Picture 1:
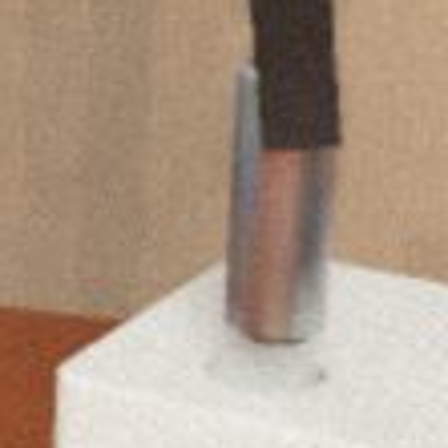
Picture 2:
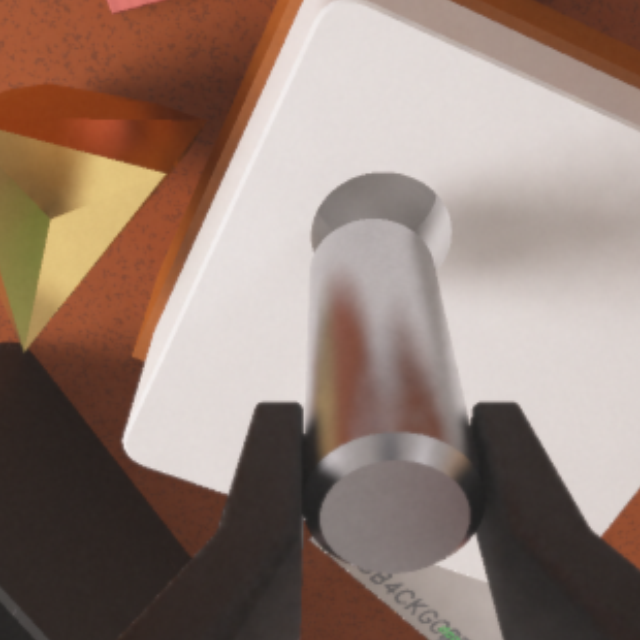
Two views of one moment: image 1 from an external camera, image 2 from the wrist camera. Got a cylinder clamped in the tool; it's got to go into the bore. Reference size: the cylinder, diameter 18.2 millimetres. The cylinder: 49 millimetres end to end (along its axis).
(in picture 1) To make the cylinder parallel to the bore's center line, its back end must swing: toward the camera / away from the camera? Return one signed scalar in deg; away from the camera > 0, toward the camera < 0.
0

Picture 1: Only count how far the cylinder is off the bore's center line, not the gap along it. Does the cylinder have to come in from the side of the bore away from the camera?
No

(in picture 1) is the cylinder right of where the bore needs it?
yes

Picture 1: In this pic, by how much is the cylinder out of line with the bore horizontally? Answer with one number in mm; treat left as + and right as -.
-1 mm

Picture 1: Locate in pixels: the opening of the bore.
(265, 371)

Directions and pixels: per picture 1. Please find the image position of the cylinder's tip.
(274, 330)

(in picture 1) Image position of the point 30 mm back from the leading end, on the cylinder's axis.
(283, 168)

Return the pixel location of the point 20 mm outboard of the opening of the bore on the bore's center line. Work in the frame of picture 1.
(272, 264)

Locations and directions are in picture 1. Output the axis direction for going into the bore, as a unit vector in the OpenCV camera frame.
[-0.03, 0.97, 0.22]

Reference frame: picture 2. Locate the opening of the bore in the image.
(381, 236)

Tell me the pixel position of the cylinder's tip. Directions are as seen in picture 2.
(371, 268)

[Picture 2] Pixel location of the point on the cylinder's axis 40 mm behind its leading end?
(388, 453)

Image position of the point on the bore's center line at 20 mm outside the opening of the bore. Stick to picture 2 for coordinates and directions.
(390, 305)

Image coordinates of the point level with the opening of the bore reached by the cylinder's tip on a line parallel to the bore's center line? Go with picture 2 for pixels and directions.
(368, 241)

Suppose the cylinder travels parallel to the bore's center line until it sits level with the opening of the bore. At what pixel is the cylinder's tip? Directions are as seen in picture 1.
(270, 375)
